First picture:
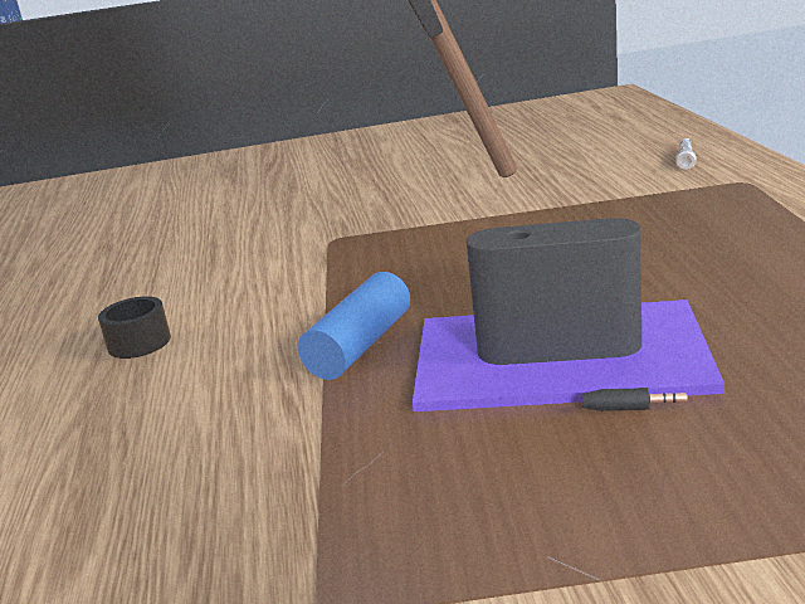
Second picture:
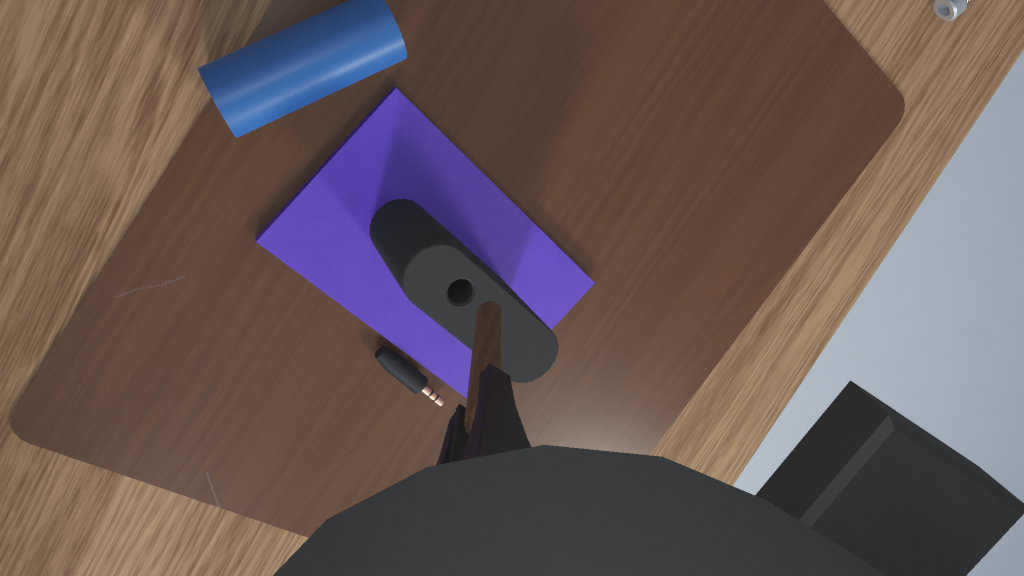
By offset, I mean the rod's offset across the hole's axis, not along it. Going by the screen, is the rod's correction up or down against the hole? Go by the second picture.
The correction is down on the screen.
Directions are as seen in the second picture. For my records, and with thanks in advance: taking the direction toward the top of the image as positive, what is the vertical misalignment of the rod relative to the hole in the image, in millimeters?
+3.3 mm
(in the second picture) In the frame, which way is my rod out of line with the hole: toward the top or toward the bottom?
top
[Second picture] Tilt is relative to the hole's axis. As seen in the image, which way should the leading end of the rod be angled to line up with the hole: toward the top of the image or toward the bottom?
top
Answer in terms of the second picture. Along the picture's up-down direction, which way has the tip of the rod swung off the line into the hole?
Downward
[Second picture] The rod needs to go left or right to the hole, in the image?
Left
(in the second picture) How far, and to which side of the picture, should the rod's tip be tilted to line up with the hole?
20° to the left
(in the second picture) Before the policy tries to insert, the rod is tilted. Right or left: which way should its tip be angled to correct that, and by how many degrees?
Left, 20 degrees
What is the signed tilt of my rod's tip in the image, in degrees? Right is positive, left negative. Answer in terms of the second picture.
20°
